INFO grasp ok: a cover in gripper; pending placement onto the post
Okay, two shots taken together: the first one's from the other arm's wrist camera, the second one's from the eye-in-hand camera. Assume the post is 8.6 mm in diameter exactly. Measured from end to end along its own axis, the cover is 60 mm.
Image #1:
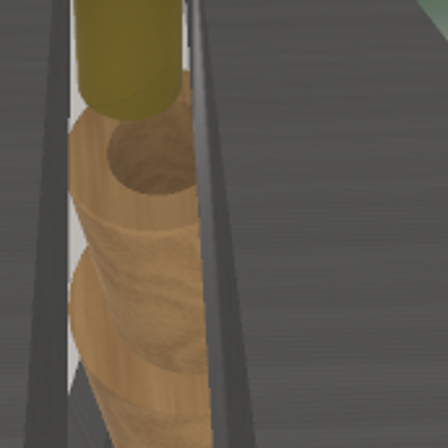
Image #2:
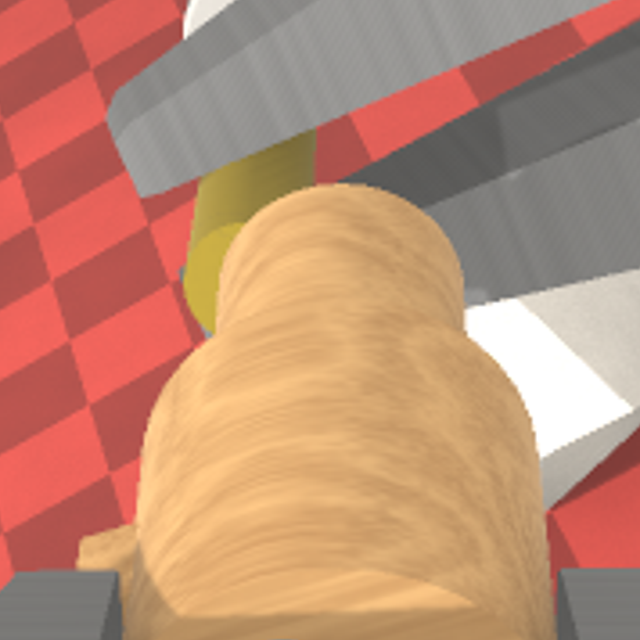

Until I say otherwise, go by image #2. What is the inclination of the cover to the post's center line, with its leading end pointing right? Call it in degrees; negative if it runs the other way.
-1

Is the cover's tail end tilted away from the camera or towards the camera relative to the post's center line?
away

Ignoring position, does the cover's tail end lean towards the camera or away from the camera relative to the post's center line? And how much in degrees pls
away, 10 degrees
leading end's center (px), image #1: (163, 147)
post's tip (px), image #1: (130, 81)
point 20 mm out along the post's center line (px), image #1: (134, 235)
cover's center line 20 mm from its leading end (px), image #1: (200, 283)
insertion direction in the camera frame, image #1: [-0.01, -0.72, -0.69]
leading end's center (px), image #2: (341, 293)
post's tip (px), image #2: (247, 284)
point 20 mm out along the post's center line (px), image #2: (235, 400)
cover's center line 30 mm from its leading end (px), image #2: (340, 558)
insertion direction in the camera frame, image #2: [0.01, -0.55, 0.84]
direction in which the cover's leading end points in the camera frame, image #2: [0.01, -0.68, 0.73]
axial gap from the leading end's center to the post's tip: 2 mm
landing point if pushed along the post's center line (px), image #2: (341, 285)
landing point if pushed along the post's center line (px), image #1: (163, 134)

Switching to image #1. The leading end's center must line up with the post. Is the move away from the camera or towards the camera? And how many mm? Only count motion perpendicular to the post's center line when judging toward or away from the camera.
away, 6 mm

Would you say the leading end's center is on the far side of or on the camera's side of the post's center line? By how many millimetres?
camera's side, 6 mm
